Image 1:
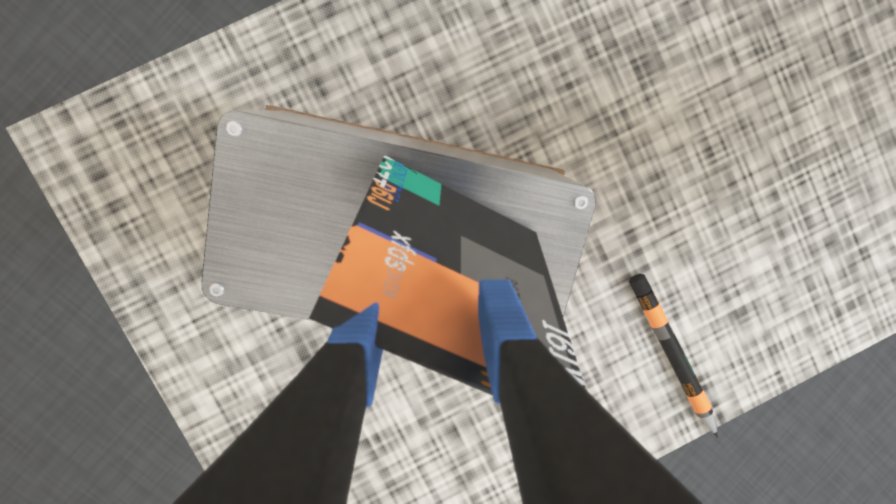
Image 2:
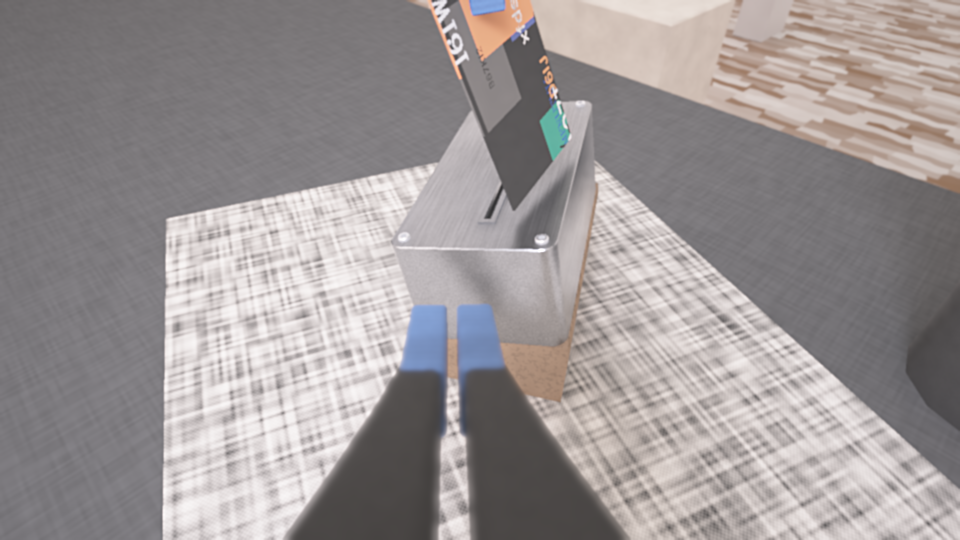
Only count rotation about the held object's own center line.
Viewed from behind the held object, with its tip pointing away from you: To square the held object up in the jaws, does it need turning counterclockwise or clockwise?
counterclockwise
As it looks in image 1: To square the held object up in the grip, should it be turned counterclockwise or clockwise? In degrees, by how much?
counterclockwise, 27 deg
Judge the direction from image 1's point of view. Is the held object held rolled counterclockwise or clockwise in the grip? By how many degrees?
clockwise, 27 deg
